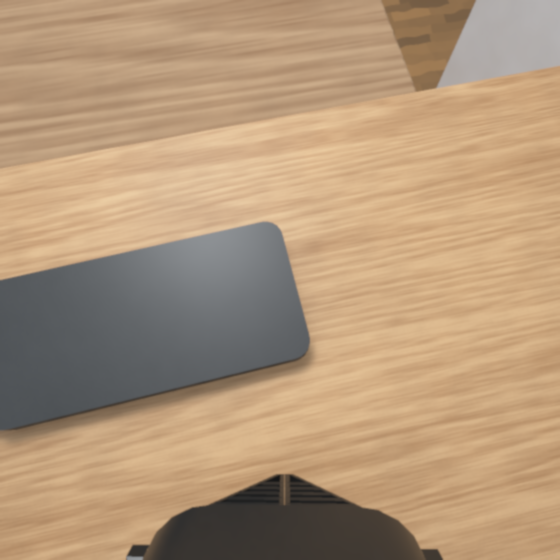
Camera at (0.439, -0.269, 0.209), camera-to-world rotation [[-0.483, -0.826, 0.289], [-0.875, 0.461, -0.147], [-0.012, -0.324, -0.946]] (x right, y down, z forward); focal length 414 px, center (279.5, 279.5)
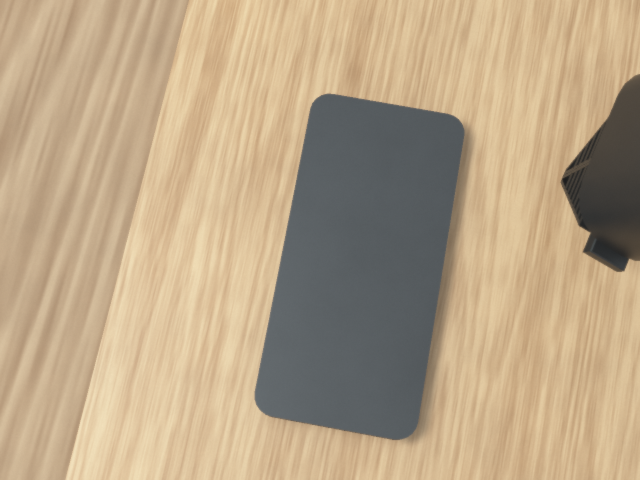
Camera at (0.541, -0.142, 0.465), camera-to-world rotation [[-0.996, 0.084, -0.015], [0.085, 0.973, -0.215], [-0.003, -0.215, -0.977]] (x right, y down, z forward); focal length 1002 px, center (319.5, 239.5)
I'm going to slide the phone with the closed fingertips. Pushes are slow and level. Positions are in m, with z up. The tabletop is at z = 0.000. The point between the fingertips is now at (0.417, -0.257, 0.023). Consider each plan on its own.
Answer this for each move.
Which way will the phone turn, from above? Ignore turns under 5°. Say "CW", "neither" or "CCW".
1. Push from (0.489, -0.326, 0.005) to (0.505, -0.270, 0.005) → neither
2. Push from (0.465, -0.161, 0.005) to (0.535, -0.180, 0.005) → CW
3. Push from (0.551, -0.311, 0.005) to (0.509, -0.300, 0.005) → CW
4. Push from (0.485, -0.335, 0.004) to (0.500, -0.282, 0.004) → neither
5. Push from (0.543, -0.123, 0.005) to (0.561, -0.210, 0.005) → CW
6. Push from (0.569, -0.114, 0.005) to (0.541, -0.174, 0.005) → neither
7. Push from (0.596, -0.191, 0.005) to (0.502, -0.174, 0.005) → CCW
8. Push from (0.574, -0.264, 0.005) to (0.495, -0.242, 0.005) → CW
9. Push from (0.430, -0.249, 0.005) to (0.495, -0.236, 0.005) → neither
